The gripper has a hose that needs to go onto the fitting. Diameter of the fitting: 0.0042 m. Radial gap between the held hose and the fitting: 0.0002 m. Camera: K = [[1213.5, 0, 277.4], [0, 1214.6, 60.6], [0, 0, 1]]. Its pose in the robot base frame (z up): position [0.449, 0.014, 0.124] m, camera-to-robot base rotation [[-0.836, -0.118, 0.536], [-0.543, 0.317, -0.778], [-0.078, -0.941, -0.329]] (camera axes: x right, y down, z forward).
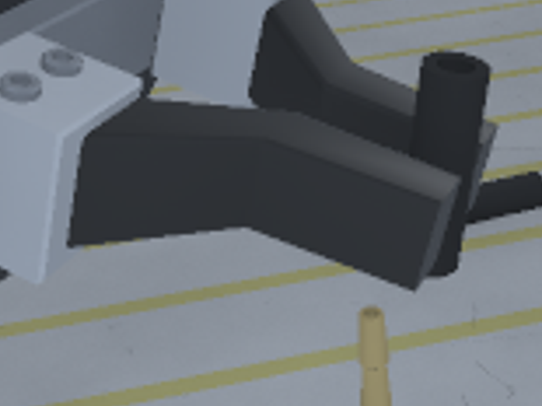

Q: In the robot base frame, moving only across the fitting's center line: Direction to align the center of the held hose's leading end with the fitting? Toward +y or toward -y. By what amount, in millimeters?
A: 4.5 mm +y

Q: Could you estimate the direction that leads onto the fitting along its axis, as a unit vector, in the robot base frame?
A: [0.00, 0.00, -1.00]

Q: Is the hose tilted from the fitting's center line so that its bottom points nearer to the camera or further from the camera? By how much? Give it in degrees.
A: 3.8° further

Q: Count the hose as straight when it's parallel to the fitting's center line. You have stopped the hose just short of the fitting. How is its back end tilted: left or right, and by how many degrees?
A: Right, 9.4°

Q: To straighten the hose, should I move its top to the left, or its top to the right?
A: Top to the left

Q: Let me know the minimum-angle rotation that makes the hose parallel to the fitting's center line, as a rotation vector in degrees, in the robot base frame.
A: [-1, 10, 0]

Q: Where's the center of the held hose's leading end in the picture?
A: (425, 261)

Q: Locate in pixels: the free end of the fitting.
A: (371, 312)

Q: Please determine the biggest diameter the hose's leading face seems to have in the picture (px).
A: 65

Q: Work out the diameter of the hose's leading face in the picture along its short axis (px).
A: 35

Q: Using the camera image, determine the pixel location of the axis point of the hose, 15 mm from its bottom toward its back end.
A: (441, 156)

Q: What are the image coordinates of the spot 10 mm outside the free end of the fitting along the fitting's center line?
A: (366, 243)

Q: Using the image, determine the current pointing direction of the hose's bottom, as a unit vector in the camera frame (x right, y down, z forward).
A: [-0.08, 0.91, 0.40]

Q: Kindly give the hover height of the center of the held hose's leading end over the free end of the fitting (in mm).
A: 6.6

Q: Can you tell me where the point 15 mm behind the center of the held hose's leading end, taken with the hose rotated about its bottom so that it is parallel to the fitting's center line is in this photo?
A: (421, 152)

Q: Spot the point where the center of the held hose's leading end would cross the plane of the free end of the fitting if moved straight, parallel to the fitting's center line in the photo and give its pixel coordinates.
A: (427, 306)
